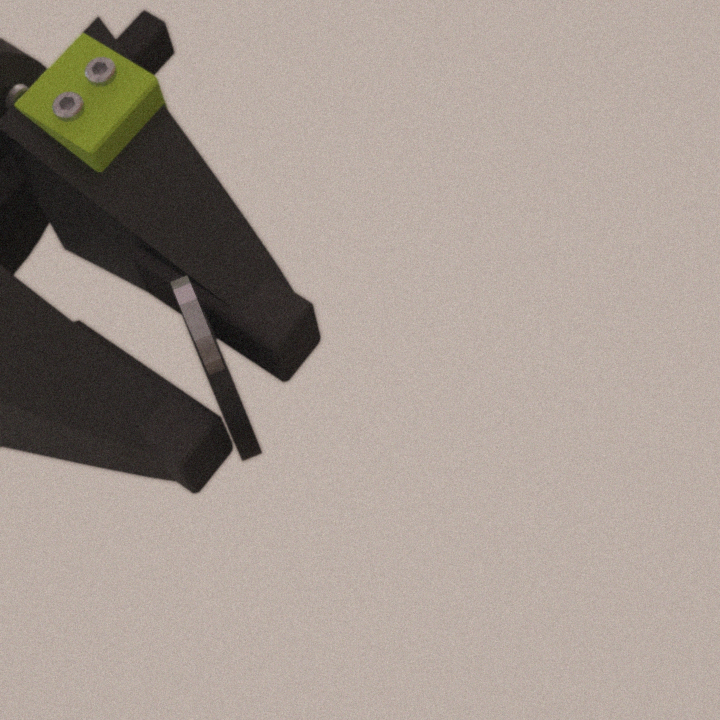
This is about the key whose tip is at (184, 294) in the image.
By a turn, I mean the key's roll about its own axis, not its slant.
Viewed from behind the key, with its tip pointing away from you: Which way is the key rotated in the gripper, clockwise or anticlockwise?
Anticlockwise
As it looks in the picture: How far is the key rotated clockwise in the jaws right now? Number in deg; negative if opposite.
31
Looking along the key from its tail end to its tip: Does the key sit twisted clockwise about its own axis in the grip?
No
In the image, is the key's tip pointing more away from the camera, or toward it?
Toward
